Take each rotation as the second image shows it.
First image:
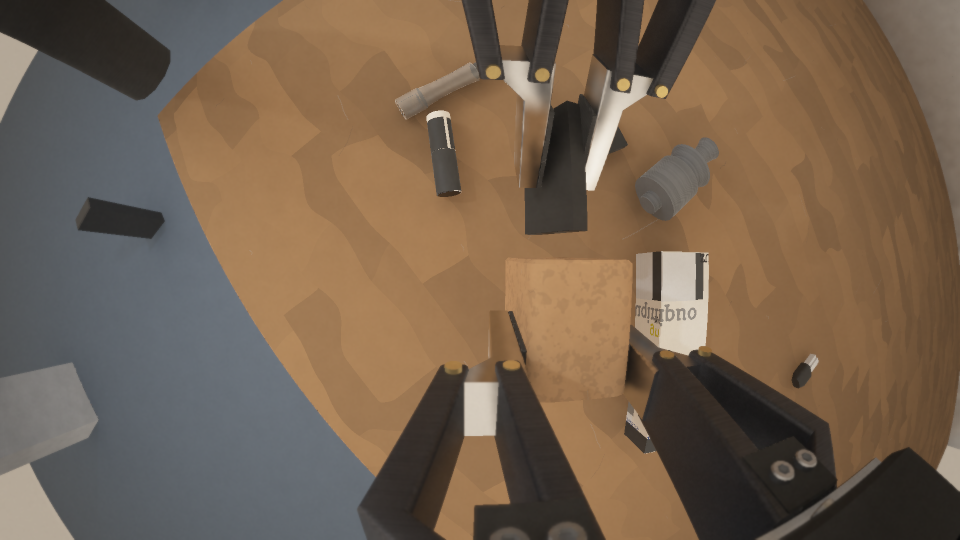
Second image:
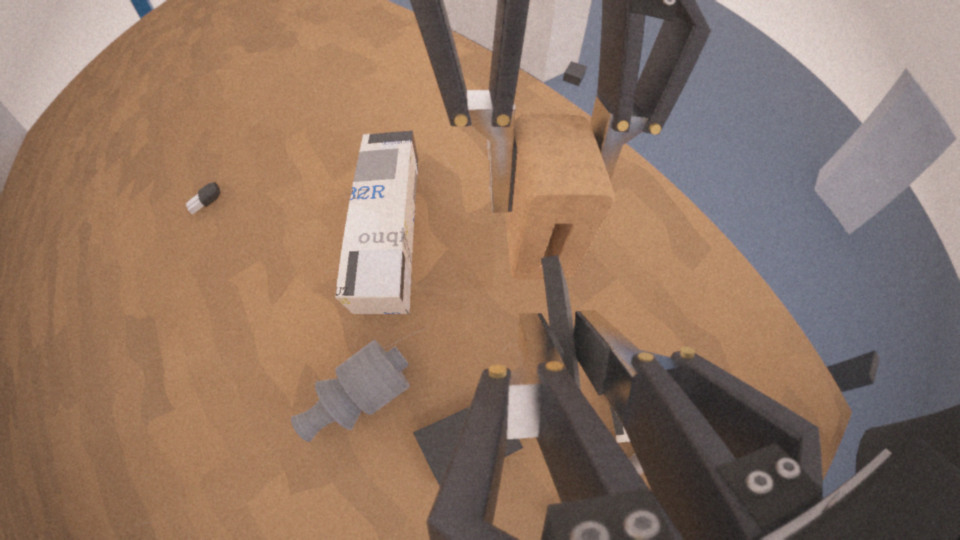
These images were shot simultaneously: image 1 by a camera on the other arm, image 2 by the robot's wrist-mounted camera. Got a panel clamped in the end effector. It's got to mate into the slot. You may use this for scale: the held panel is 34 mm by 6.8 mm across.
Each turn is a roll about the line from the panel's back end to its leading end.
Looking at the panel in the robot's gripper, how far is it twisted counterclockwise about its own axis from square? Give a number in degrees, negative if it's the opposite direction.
+20
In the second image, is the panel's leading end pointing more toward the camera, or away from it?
Away
